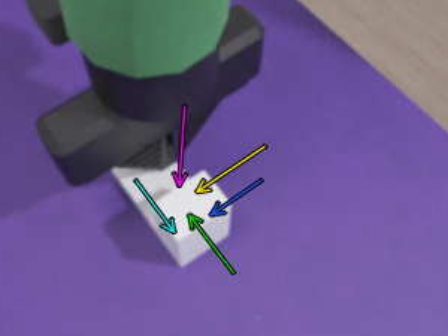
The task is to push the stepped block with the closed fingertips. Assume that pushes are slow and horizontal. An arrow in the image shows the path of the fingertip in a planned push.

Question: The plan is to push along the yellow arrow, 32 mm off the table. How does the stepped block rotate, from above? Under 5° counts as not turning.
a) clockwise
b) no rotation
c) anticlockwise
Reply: b
